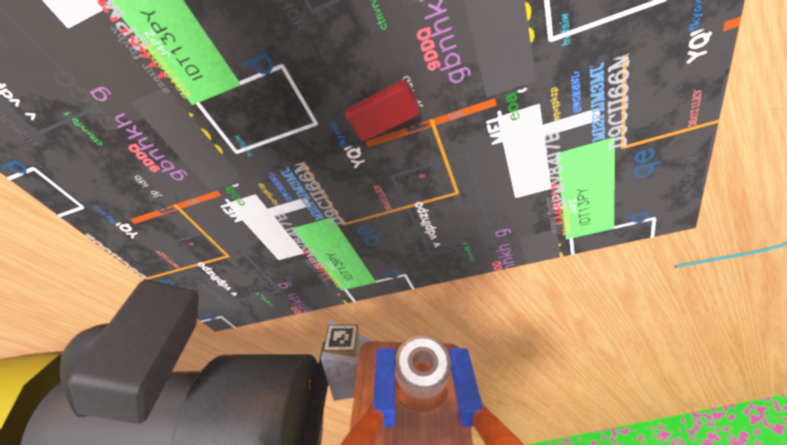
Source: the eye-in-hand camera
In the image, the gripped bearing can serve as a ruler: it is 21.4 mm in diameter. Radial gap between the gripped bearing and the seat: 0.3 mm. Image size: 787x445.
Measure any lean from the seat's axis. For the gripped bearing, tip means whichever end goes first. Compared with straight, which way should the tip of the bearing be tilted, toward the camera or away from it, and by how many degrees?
Toward the camera, 13.1°

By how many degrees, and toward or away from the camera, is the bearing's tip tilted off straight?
13.1 degrees, away from the camera.

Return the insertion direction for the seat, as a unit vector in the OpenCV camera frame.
[0.00, 0.80, 0.59]

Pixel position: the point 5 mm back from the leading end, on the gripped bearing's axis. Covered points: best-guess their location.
[422, 365]

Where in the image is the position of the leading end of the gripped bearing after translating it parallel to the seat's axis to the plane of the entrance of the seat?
[420, 394]

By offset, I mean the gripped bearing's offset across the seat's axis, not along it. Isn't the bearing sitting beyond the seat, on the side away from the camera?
No

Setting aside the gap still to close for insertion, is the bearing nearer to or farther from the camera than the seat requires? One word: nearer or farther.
nearer

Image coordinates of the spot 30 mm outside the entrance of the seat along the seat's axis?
[423, 341]

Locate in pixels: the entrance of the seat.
[420, 384]

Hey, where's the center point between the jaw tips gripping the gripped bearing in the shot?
[422, 354]

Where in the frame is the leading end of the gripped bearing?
[422, 370]

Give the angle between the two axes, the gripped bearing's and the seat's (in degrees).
13.2 degrees
